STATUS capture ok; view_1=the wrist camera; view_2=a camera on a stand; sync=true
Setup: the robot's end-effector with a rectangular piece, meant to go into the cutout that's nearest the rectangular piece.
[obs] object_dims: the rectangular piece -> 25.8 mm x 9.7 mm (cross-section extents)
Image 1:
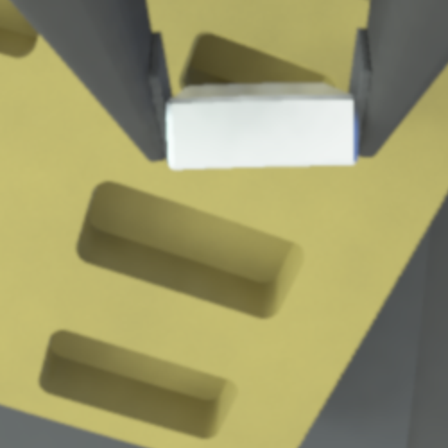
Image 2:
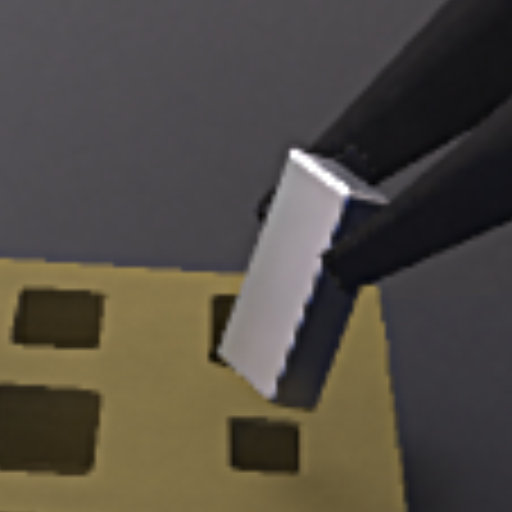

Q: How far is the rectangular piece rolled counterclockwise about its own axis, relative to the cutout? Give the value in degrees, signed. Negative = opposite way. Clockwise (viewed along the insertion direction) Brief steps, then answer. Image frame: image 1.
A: Across its tip, its midline runs from (190, 111) to (322, 108)
Matched to the cutout, that would run from (194, 86) to (317, 133)
So it's rolled about 23° counterclockwise
Final answer: 23
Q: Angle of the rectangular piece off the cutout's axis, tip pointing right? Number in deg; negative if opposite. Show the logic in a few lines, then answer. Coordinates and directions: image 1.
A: Tip at (256, 109)
30 mm back along its center line: (260, 123)
If it were straight, that would be at (255, 176)
The difference has a component of 4.7 px right
At about 6.65 px/mm, that's 4.7 / 6.65 = 0.7 mm
Its rear end leans asin(0.7 / 30) = 1° that way, so its tip points left
Final answer: -1
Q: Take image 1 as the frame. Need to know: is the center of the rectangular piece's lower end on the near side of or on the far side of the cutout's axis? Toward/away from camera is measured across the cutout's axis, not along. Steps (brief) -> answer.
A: Image 1: tip at (256, 109), cutout at (259, 84)
Image 2: tip at (264, 384), cutout at (266, 444)
Let g be the gap along the axis, d the offset away from image 1's camera, and s the offset to the right in image 1
s ≈ -0.4 mm
In image 1 it looks 4.7 mm out along the axis: 0.31 g + 0.95 d = 4.7
In image 2 it looks 11.0 mm out along the axis: 0.94 g - 0.13 d - 0.31 s = 11.0
Solving: g = 11.7 mm, d = 1.1 mm
Final answer: Far side
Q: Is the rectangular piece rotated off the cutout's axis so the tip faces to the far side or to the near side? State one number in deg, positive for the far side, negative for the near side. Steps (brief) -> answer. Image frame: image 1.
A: Tip at (256, 109)
30 mm back along its center line: (260, 123)
If it were straight, that would be at (255, 176)
The difference has a component of 49.7 px to the near side
At about 6.04 px/mm, that's 49.7 / 6.04 = 8.2 mm
Its rear end leans asin(8.2 / 30) = 16° that way, so its tip points to the far side
Final answer: 16
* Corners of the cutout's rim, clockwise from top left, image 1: (201, 30), (339, 82), (313, 136), (179, 88)
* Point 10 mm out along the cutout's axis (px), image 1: (258, 100)
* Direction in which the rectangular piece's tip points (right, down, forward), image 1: [-0.04, -0.40, 0.92]
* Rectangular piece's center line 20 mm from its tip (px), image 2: (301, 285)
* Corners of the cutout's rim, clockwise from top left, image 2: (231, 416), (300, 421), (302, 474), (230, 468)
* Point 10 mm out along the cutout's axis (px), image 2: (270, 393)
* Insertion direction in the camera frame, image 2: [-0.02, 0.96, 0.29]
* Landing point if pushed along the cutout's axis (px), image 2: (259, 444)
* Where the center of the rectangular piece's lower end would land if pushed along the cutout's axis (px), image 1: (257, 89)
